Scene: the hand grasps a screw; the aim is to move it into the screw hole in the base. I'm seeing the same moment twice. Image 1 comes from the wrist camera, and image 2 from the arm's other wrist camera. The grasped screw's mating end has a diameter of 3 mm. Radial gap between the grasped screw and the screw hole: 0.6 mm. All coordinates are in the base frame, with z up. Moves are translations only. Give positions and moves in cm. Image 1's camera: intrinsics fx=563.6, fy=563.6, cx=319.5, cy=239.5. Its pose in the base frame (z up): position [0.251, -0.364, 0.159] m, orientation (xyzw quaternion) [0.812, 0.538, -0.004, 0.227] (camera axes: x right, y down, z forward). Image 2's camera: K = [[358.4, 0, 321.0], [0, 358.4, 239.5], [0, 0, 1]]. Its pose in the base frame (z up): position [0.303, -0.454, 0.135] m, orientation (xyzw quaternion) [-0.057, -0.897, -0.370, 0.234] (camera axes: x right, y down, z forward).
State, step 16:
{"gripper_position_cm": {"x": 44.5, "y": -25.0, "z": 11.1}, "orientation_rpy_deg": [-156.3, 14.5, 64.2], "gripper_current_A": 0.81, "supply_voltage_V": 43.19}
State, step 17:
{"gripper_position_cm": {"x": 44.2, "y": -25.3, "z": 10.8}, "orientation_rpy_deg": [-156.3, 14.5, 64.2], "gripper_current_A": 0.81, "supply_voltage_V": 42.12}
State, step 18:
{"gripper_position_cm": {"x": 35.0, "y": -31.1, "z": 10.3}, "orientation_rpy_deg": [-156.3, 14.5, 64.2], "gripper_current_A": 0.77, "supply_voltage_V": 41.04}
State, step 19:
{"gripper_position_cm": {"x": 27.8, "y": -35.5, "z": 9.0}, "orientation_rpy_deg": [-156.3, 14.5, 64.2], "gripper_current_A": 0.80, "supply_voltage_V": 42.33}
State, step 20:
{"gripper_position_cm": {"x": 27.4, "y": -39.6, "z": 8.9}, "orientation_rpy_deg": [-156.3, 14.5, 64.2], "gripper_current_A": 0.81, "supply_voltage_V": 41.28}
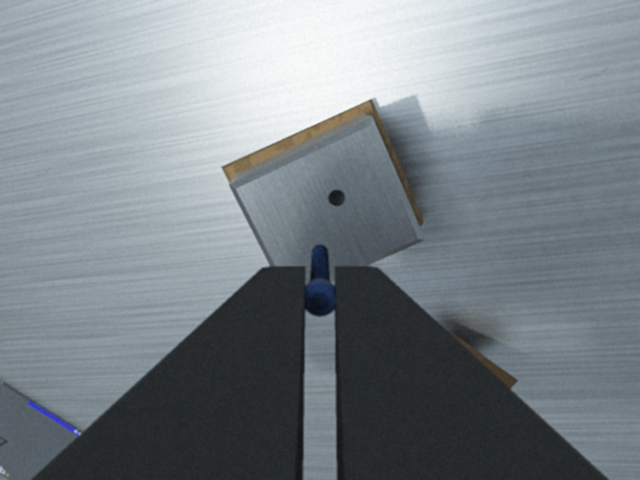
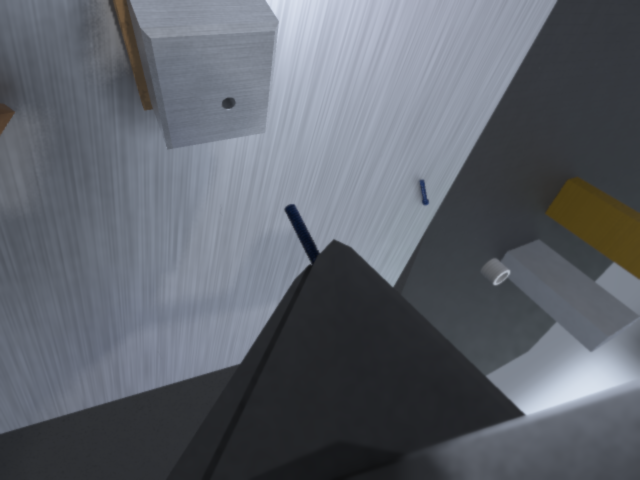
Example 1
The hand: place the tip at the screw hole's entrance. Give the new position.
{"x": 27.5, "y": -40.4, "z": 4.7}
